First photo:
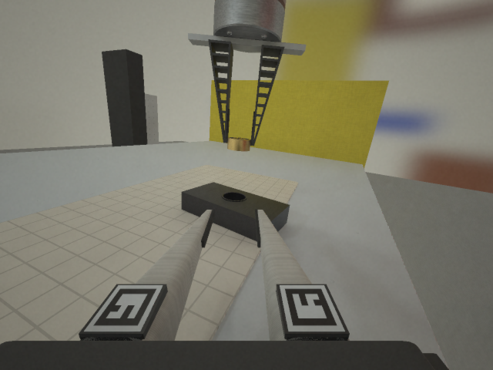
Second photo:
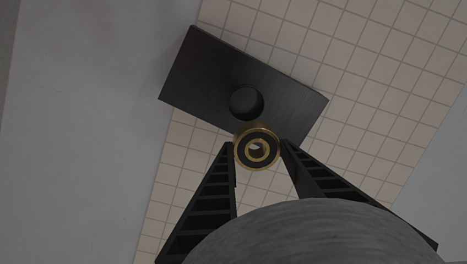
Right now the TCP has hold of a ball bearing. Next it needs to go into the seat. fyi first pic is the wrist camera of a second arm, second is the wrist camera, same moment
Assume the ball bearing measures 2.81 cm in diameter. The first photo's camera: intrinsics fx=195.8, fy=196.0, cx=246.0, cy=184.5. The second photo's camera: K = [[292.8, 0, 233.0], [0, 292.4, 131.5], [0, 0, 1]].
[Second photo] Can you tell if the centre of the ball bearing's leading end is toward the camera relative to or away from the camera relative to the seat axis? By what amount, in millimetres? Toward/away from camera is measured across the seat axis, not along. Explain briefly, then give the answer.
The second photo: leading end at (254, 141), seat at (246, 104)
The first photo: leading end at (238, 149), seat at (234, 196)
Let g be the gap along the axis, d the offset away from the second photo's camera, and s the offset to the right in the second photo
s ≈ -1.8 mm
In the second photo it looks 23.7 mm out along the axis: 0.28 g + 0.96 d + 0.01 s = 23.7
In the first photo it looks 57.8 mm out along the axis: 0.93 g + 0.36 d - 0.07 s = 57.8
Solving: g = 59.1 mm, d = 7.5 mm
Answer: away, 7.5 mm
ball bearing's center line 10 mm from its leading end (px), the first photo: (239, 141)
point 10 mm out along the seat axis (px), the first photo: (234, 188)
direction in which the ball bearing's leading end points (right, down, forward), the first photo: [-0.09, 0.95, 0.30]
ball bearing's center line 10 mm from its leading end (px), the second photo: (256, 148)
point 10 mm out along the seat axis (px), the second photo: (247, 108)
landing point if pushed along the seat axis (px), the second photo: (246, 113)
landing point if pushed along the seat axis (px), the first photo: (234, 194)
